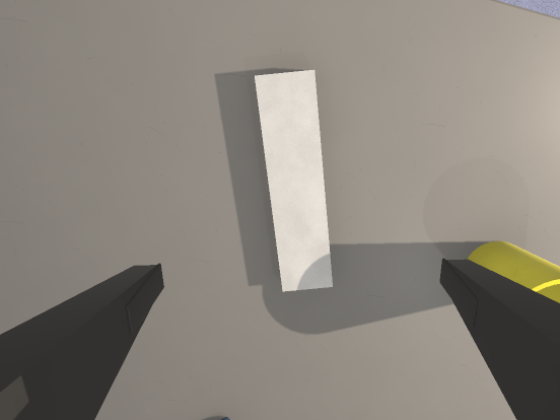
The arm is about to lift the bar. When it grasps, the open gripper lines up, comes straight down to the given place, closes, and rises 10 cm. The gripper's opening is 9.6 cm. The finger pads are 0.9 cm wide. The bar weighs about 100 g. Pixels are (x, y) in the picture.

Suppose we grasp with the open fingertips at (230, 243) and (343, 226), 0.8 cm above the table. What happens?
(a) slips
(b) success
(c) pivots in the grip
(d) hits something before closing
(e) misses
b
